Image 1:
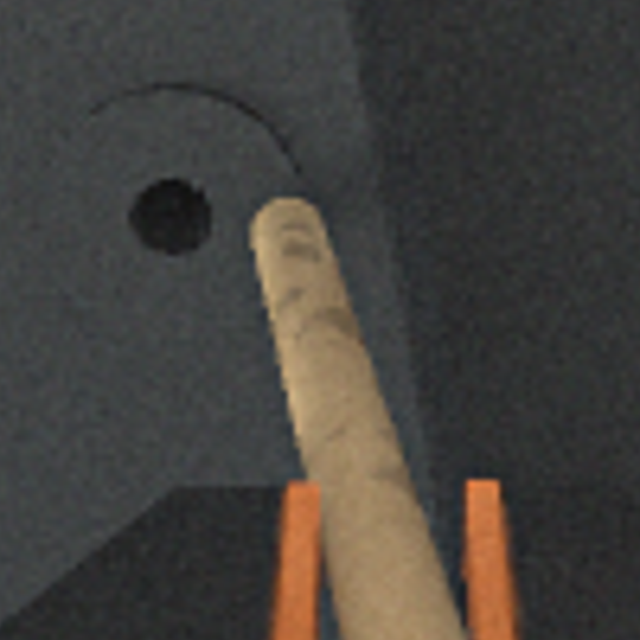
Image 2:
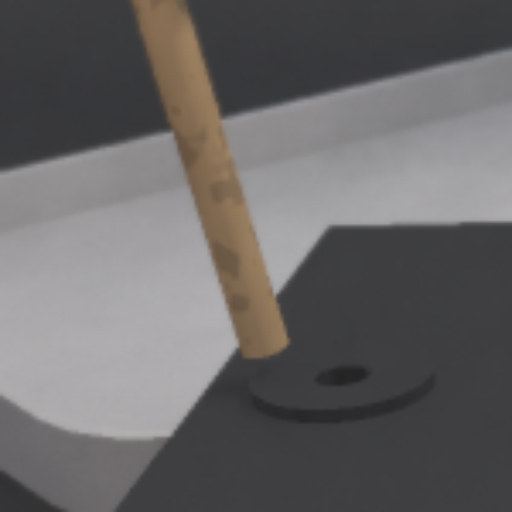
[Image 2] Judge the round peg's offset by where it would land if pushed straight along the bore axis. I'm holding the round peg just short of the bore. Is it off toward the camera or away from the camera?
It's off away from the camera.

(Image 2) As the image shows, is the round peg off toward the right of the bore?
No

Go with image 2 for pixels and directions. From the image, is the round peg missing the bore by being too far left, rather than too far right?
Yes

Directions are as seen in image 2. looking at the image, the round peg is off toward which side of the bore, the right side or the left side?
the left side

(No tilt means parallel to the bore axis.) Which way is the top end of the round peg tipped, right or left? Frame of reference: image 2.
It's tipped left.
